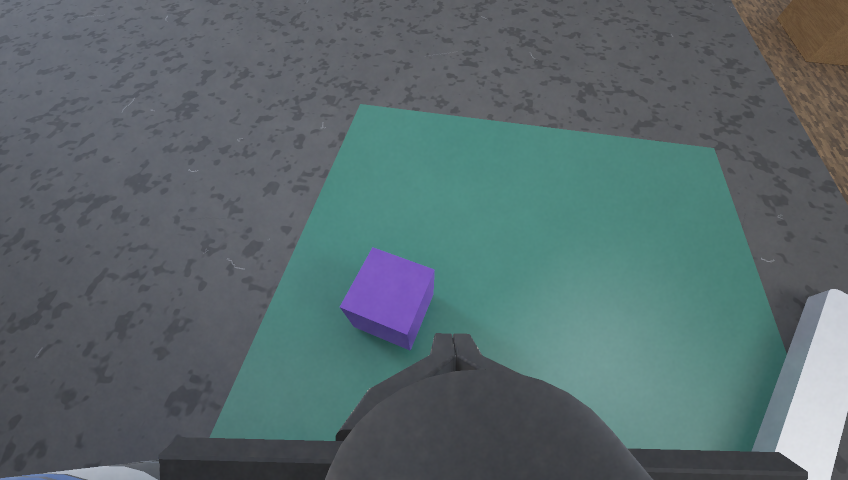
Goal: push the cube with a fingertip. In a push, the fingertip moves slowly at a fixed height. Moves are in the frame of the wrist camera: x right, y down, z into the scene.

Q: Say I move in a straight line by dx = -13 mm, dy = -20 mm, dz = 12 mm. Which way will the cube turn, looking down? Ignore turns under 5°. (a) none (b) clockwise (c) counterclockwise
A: c

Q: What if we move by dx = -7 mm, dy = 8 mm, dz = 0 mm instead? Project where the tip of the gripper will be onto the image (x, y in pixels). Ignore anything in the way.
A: (436, 370)

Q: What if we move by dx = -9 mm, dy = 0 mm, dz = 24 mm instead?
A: (429, 333)

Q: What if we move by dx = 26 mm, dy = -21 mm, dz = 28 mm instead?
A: (499, 288)

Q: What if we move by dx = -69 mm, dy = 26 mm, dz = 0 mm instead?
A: (281, 413)
